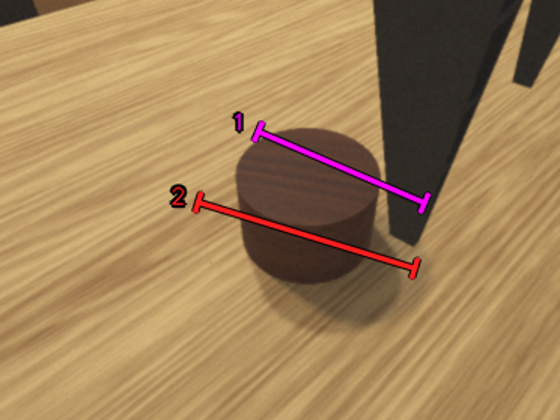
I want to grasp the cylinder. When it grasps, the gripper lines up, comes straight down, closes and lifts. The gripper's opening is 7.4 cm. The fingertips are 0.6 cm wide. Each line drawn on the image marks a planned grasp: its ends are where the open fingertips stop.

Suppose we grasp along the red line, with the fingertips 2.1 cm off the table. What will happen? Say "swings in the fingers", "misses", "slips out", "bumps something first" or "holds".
slips out
